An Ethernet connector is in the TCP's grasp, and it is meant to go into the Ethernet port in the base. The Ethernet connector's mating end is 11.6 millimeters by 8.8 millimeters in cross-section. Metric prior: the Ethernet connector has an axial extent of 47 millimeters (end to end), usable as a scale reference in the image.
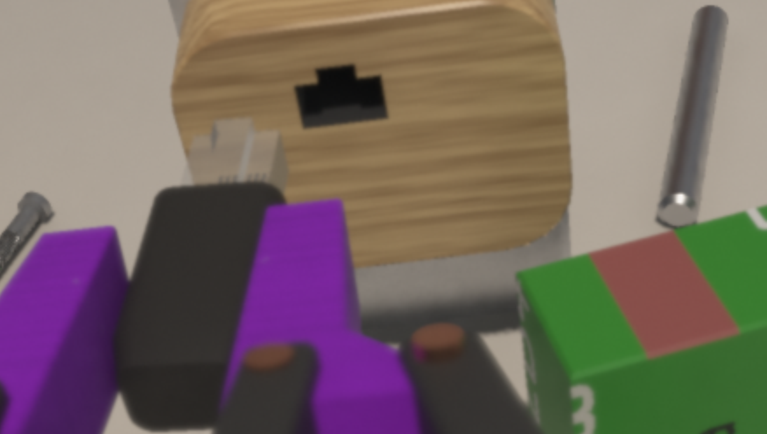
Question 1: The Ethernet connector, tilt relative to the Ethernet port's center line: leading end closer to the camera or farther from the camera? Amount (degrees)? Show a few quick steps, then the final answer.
Leading end at [242, 152]
30 mm back along its center line: [207, 299]
If it were straight, that would be at [228, 296]
The difference has a component of 5.2 px farther from the camera
At about 6.43 px/mm, that's 5.2 / 6.43 = 0.8 mm
Its rear end leans asin(0.8 / 30) = 2° that way, so its leading end points closer to the camera
So: 2° closer
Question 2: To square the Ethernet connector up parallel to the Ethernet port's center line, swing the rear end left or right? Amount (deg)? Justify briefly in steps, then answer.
Leading end at [242, 152]
30 mm back along its center line: [207, 299]
If it were straight, that would be at [228, 296]
The difference has a component of 21.2 px left
At about 8.5 px/mm, that's 21.2 / 8.5 = 2.5 mm
Its rear end leans asin(2.5 / 30) = 5° that way, so its leading end points right
So: 5° right
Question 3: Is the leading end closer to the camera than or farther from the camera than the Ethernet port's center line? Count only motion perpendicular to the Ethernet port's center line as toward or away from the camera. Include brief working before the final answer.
Leading end at [242, 152], Ethernet port at [341, 102]
Gap along the axis ≈ 8.6 mm
Pushed straight in, it lands at [245, 116]
Its miss has a component of 21.6 px farther from the camera
Scale that way ≈ 6.21 px/mm
Offset = 21.6 / 6.21 = 3.5 mm
So: farther
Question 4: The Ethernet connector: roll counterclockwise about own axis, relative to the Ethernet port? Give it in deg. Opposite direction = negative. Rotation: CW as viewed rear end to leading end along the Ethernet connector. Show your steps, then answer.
Across its leading end, its midline runs from [199, 155] to [284, 149]
Matched to the Ethernet port, that would run from [199, 155] to [284, 149]
So it's rolled about 0°
So: 0
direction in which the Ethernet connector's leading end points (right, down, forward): [0.04, -0.71, 0.70]
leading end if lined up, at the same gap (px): [341, 137]
